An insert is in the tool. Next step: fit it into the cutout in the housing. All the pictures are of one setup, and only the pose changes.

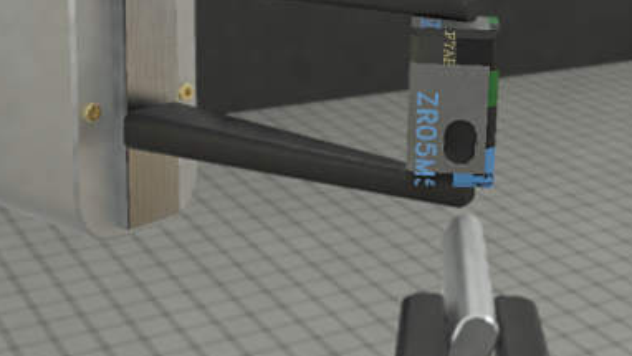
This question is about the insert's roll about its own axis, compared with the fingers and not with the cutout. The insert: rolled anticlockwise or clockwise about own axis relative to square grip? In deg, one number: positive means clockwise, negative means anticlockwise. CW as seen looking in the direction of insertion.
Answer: 23
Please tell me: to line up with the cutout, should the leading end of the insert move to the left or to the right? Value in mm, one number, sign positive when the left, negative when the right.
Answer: -1.5
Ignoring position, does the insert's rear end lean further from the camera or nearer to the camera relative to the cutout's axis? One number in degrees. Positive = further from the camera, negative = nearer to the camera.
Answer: -2
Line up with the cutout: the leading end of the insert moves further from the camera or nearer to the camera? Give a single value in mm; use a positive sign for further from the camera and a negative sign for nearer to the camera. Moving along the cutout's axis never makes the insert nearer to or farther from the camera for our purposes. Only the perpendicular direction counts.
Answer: -0.2
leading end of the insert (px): (461, 237)

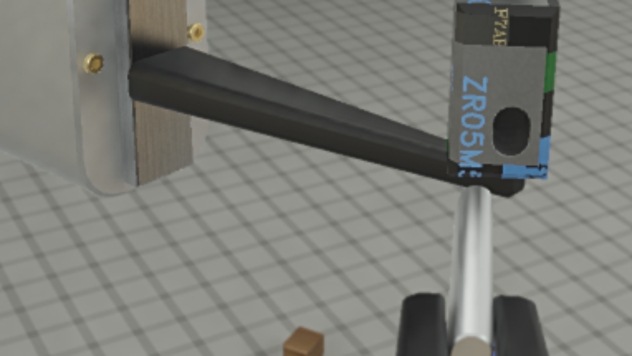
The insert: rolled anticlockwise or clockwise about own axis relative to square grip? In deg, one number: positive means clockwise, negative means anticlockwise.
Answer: 13
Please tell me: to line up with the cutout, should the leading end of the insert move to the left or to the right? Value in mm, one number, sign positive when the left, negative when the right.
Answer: -8.1
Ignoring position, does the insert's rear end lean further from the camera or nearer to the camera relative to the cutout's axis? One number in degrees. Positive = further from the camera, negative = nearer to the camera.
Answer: -1
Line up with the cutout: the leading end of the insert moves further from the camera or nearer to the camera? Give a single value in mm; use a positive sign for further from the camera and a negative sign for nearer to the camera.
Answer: -1.7
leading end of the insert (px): (473, 207)

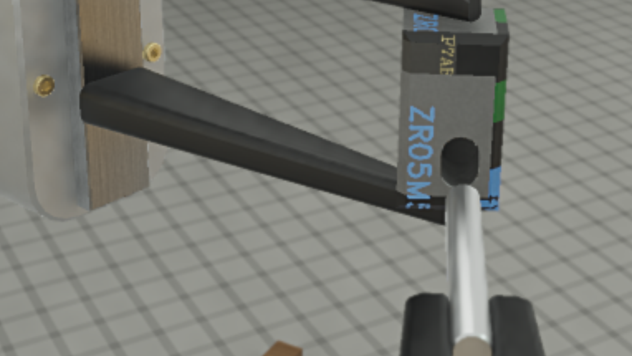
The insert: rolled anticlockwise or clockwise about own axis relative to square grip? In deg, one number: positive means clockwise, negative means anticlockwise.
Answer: 0
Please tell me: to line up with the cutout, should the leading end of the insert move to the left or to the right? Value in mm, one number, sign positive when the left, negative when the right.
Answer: 0.0
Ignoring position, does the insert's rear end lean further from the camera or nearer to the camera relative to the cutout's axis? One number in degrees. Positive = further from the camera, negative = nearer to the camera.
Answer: 0
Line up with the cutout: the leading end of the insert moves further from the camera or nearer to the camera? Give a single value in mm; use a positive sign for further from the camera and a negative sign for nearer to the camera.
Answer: 0.0
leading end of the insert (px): (462, 207)

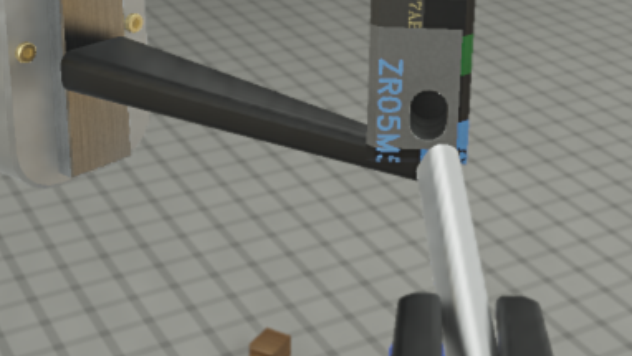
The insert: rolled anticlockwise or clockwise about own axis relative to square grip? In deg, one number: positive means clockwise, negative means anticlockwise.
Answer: 24
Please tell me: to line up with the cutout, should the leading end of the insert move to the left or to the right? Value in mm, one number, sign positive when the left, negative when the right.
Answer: 1.5
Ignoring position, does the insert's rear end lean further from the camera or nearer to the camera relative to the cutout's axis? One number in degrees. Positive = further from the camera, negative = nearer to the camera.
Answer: 18
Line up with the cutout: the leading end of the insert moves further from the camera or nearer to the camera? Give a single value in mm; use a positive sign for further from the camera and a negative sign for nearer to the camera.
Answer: 2.1
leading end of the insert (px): (437, 163)

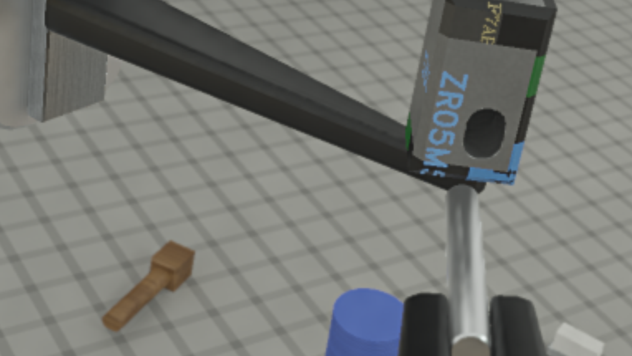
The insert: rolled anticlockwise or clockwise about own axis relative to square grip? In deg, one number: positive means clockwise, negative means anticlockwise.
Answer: -9
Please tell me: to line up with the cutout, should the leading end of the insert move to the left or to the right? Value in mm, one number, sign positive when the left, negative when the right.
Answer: -5.9
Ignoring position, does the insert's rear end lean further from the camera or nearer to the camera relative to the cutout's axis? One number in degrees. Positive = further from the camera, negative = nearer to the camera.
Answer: -6
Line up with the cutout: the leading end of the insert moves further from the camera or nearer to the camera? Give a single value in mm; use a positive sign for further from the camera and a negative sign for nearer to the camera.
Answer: -7.2
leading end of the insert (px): (462, 207)

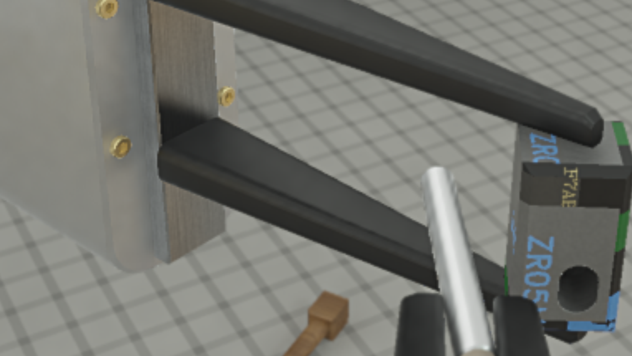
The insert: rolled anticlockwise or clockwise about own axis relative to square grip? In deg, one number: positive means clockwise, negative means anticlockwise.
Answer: -9
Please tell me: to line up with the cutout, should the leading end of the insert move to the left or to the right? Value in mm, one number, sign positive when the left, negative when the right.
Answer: -21.7
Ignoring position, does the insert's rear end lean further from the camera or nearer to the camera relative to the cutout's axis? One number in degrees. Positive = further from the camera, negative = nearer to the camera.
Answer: 1
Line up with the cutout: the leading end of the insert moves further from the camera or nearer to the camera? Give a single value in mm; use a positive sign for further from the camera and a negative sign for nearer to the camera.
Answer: 23.3
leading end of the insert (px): (438, 188)

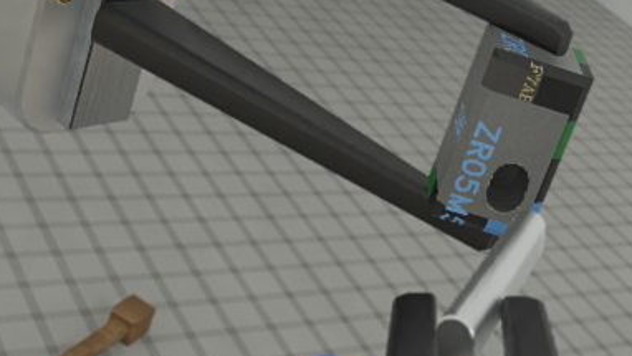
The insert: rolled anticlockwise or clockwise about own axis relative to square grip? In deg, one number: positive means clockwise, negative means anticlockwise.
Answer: 1
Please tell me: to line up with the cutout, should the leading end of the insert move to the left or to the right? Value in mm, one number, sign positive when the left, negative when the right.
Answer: 1.9
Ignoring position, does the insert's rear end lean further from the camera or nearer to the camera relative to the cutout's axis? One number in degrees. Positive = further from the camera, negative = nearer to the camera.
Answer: -12
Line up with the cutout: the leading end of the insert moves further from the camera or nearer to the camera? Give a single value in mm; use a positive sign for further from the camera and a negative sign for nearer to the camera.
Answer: 0.1
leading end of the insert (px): (528, 234)

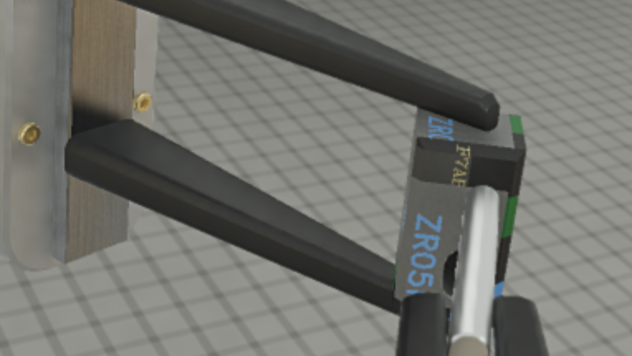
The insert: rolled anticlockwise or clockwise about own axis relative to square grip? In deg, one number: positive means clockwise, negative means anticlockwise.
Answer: 7
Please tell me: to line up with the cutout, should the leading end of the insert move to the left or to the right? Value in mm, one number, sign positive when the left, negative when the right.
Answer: 3.9
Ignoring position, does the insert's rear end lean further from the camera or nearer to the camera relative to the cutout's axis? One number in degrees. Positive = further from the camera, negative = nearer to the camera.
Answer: -1
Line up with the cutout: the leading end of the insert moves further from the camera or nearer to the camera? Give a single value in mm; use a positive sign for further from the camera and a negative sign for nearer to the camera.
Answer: 15.3
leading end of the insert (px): (481, 208)
